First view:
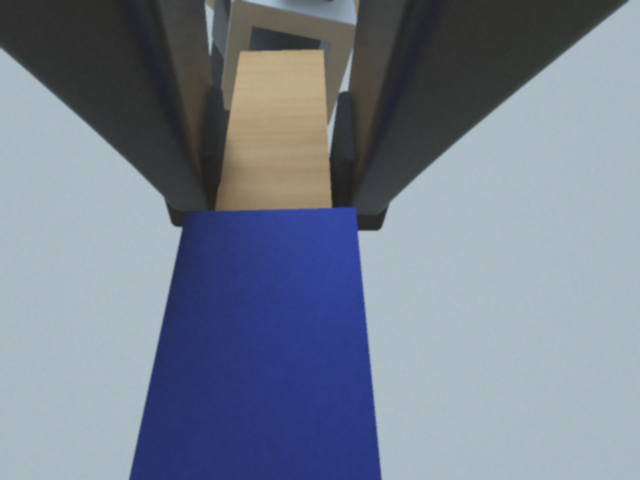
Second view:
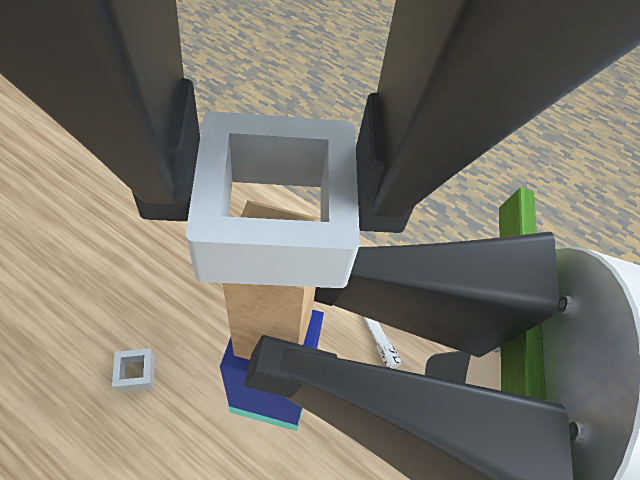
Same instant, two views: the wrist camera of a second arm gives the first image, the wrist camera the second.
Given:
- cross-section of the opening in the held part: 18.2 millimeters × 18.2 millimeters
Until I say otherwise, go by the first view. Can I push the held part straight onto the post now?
No. Twist the held part 14° clockwise, as seen from its rear end. Then push it straight on.
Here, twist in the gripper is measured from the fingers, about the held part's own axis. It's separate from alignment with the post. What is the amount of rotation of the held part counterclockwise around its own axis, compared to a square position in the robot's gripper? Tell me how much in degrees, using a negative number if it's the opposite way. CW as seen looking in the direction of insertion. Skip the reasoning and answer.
0
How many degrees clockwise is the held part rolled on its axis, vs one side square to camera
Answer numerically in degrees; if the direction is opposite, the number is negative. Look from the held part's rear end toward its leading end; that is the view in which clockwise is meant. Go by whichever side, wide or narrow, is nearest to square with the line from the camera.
-11
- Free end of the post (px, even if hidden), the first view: [284, 82]
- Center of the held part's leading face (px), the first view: [285, 70]
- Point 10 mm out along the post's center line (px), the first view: [285, 60]
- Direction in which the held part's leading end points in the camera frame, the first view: [0.04, 0.75, -0.66]
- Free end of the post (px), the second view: [274, 237]
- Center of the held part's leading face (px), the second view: [274, 221]
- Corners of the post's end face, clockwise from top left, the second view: [253, 203], [315, 219], [297, 273], [231, 256]
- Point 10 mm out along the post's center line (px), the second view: [274, 209]
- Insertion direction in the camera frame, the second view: [-0.08, 0.54, 0.84]
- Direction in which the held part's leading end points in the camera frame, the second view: [-0.10, 0.51, 0.85]
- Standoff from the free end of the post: 5.7 mm
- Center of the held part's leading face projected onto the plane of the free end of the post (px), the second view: [274, 237]
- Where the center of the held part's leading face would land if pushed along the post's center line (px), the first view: [284, 82]
